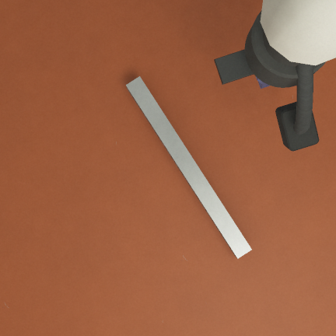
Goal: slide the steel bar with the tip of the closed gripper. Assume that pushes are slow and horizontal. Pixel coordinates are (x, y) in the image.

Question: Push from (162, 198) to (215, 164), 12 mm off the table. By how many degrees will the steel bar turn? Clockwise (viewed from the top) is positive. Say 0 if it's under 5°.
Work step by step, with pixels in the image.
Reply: In the image, it goes mostly right.
The center of mass is at (188, 167).
The push's line passes below the center of mass.
Pushing right, below the center of mass, turns it counterclockwise.
Answer: -21
